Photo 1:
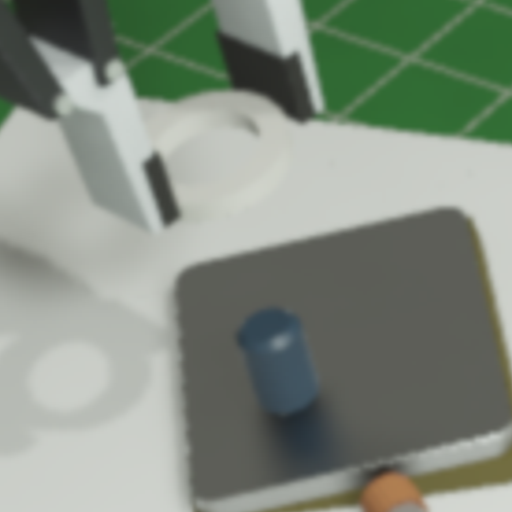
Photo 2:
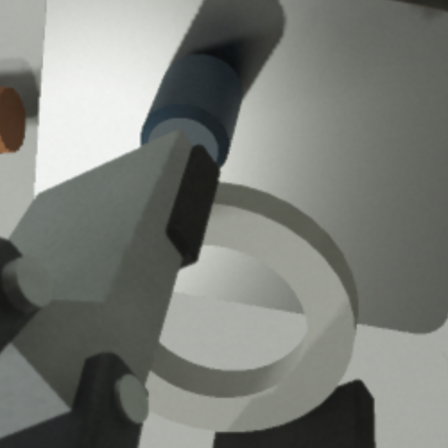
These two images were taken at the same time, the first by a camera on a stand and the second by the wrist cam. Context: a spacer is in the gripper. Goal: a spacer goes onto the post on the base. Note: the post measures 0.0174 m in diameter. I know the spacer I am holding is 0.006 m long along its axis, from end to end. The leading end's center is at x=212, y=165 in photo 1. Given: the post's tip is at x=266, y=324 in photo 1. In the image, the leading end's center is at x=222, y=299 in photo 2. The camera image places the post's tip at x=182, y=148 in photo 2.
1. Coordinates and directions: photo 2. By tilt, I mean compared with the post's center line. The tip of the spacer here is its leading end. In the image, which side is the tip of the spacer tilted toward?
Right
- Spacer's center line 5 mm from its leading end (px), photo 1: x=207, y=150
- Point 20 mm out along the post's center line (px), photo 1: x=248, y=266
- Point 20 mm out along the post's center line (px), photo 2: x=163, y=207
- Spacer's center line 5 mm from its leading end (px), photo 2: x=215, y=319
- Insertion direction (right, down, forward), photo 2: [0.00, -0.50, 0.86]
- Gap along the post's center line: 43.8 mm
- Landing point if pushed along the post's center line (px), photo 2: x=253, y=152
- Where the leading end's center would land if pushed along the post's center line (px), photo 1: x=254, y=295
